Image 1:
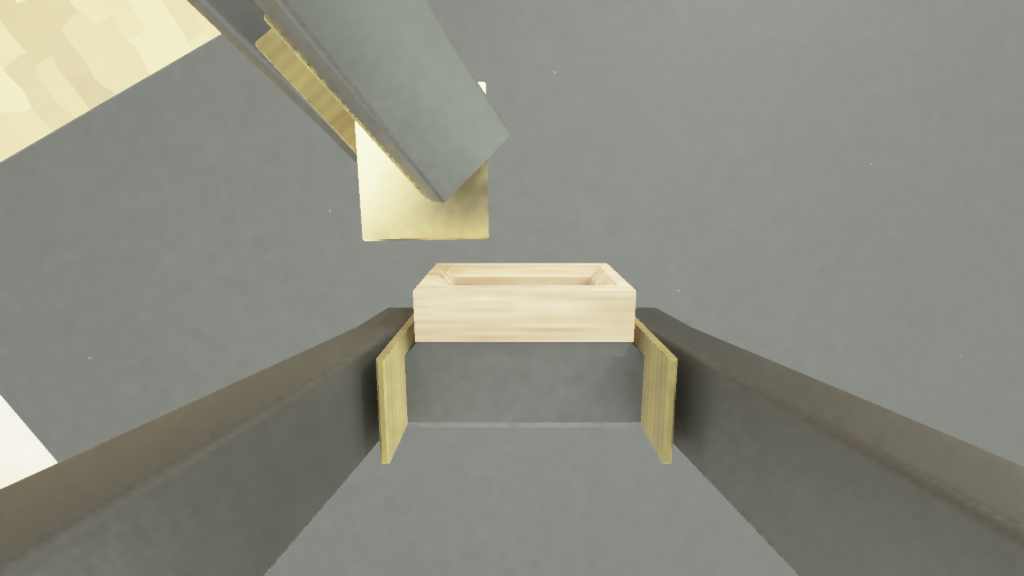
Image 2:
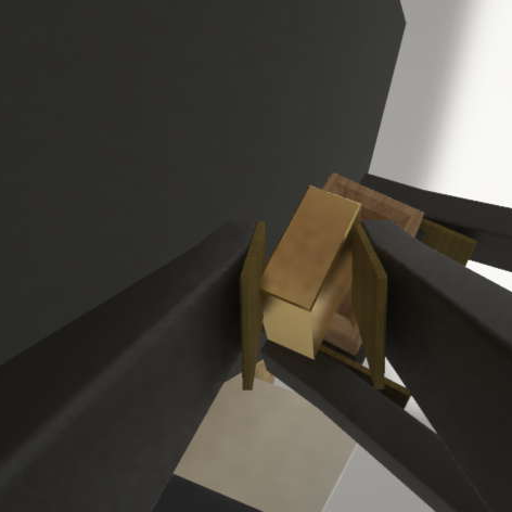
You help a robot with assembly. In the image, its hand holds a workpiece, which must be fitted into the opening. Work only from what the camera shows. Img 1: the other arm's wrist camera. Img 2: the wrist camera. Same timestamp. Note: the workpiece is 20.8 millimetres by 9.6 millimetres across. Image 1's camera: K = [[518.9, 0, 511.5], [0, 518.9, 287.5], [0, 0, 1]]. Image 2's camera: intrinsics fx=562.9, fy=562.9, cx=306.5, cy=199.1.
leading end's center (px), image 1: [428, 237]
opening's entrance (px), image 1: [523, 274]
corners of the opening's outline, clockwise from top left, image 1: [454, 266], [590, 266], [604, 282], [443, 282]
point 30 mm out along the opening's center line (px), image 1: [523, 98]
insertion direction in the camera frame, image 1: [0.00, 0.98, 0.21]
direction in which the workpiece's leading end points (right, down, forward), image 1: [0.01, 0.98, 0.19]
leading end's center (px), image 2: [313, 302]
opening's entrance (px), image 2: [344, 249]
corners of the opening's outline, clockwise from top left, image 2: [339, 191], [399, 218], [348, 315], [284, 282]
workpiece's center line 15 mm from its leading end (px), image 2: [311, 270]
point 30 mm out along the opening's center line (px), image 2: [353, 172]
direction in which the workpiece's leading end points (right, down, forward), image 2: [0.03, 0.53, 0.85]
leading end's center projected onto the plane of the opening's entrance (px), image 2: [312, 314]
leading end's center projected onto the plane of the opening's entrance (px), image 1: [430, 275]
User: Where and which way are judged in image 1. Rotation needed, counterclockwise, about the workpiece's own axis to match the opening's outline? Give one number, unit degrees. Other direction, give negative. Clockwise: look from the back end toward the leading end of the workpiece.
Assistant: -4
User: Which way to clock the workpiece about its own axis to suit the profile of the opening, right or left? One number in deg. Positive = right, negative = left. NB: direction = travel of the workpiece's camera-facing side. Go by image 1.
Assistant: -4
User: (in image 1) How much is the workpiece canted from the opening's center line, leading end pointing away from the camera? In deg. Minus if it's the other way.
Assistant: -2
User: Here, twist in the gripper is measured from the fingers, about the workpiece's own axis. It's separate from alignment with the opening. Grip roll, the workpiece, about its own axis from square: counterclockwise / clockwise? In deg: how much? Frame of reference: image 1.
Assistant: 25° clockwise
